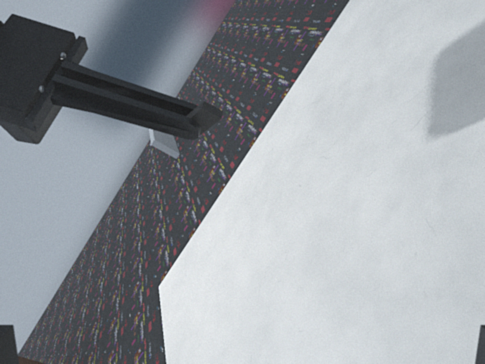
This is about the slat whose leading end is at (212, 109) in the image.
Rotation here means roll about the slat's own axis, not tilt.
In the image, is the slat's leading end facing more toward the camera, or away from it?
Toward

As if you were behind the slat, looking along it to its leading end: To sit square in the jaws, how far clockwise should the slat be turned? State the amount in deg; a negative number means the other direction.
-6
